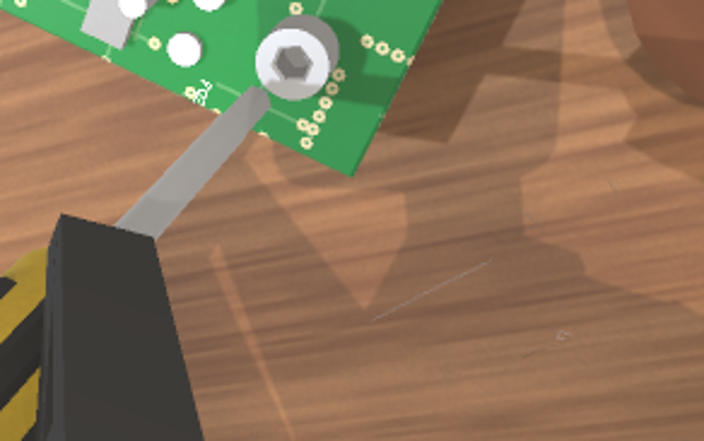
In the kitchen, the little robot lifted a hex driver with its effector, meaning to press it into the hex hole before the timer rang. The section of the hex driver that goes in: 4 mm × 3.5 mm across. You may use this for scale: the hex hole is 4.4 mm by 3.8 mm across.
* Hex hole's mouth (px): [291, 64]
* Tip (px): [256, 100]
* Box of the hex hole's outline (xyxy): [275, 49, 308, 80]
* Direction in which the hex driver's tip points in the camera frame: [0.41, -0.42, 0.81]
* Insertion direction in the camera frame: [0.38, -0.44, 0.82]
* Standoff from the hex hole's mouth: 3 mm
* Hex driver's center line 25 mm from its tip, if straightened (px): [194, 181]
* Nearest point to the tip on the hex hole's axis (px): [286, 71]
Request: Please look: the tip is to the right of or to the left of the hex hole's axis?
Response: Left
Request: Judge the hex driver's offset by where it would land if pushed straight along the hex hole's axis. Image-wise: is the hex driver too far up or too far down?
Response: Too far down
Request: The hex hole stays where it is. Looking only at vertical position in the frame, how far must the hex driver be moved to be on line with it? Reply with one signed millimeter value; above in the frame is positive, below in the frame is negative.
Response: +4 mm
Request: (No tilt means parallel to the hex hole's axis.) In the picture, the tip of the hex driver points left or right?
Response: right
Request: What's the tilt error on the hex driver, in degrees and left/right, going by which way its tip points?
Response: 2° right
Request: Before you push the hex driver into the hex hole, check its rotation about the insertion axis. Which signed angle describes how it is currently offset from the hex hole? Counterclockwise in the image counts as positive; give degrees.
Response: -23°
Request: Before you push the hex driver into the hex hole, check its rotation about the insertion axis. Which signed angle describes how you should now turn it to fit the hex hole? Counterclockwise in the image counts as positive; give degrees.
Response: +23°
